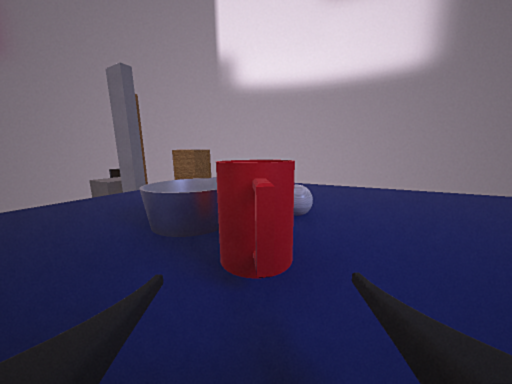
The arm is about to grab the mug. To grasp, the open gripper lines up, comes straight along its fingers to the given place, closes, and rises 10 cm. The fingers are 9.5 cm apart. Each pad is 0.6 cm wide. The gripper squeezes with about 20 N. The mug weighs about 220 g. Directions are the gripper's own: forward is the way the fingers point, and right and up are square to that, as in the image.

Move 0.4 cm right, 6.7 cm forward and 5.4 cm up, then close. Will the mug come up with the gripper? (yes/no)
no
